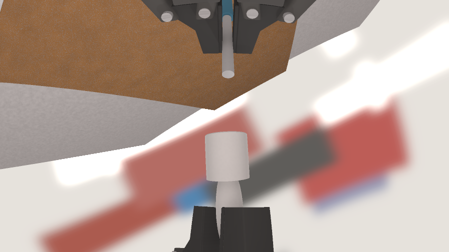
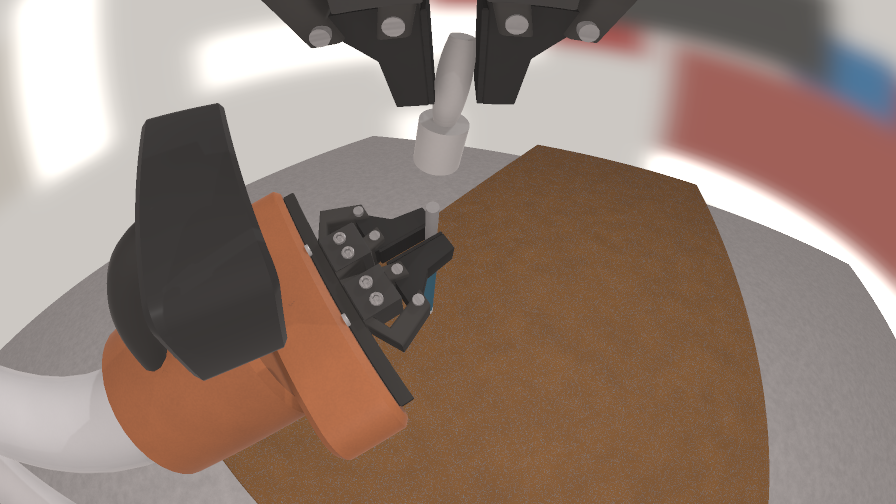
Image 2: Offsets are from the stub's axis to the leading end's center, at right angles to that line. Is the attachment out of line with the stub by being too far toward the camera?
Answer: Yes

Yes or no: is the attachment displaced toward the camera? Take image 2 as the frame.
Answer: Yes

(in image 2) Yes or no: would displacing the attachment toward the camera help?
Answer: No

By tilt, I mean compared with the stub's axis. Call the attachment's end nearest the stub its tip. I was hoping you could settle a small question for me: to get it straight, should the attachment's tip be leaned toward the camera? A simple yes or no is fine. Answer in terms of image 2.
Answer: No

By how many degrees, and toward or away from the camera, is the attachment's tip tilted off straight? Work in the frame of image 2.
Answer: 8 degrees, toward the camera.

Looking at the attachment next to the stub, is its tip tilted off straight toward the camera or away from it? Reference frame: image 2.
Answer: Its tip is tilted off toward the camera.

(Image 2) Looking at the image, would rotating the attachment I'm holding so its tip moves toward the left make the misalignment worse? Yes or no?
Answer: Yes

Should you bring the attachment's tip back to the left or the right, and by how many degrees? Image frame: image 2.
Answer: The right, 6°
